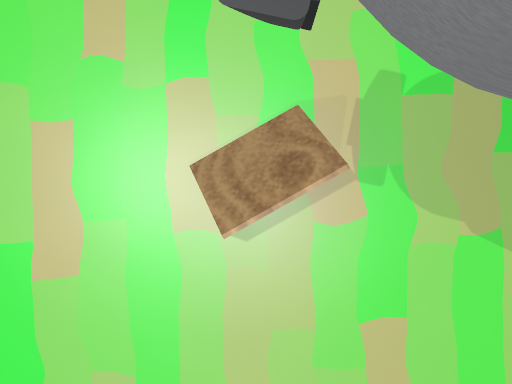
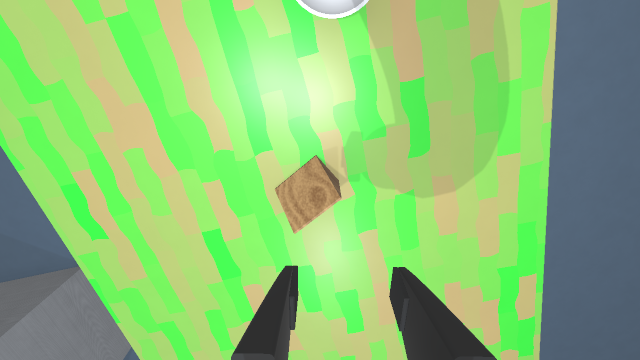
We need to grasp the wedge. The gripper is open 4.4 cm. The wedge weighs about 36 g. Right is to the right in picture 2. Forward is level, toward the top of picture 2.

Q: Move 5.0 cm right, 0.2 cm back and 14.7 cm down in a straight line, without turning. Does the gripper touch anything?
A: No.
